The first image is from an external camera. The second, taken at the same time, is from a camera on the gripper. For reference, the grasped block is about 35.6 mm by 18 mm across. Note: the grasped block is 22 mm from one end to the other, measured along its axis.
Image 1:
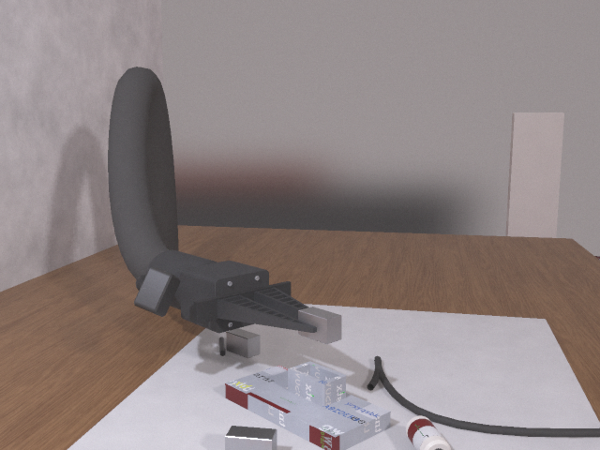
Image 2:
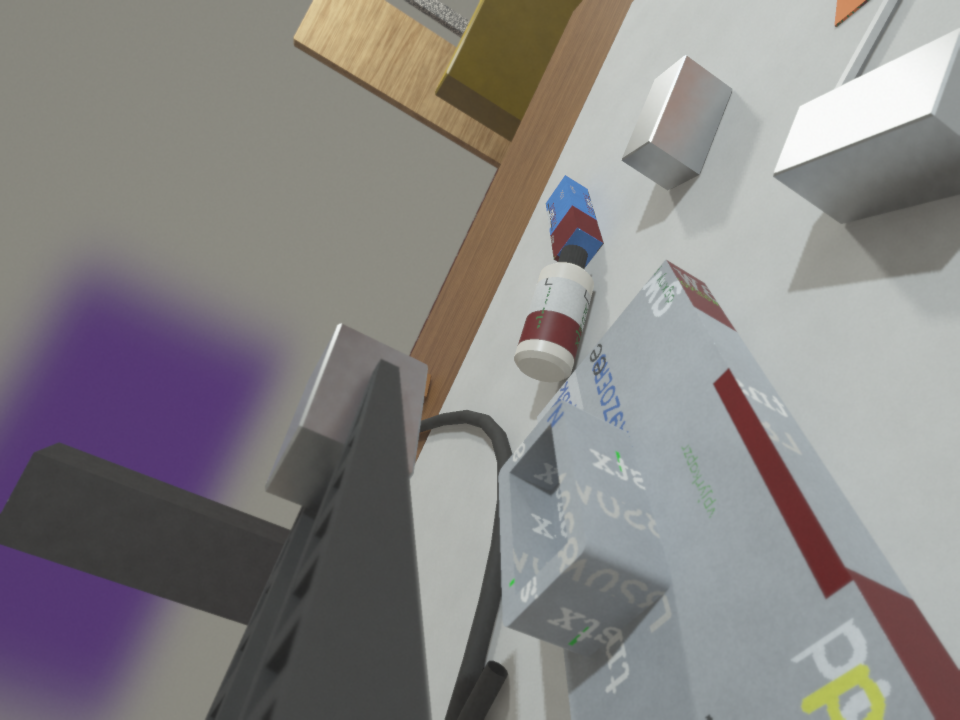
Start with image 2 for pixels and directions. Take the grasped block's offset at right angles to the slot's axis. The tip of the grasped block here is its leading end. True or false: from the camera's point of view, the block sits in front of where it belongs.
False
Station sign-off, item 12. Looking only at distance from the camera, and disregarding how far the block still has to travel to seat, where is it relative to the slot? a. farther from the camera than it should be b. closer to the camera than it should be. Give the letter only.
a
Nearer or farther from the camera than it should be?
farther
